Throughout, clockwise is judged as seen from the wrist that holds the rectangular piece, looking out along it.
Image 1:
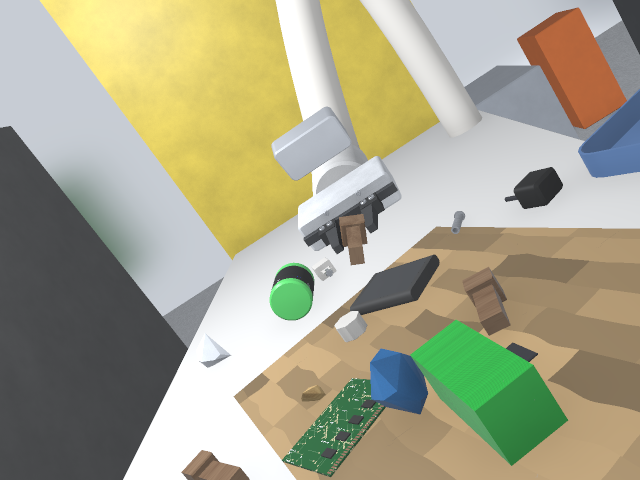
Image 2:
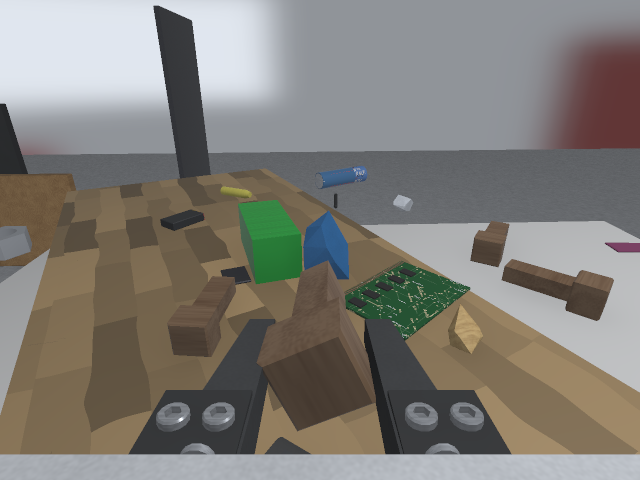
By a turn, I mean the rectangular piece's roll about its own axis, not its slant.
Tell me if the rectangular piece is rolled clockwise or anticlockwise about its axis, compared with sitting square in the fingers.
Anticlockwise
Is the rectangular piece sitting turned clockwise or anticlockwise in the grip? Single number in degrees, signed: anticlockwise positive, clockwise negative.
25
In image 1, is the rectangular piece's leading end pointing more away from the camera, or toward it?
Toward
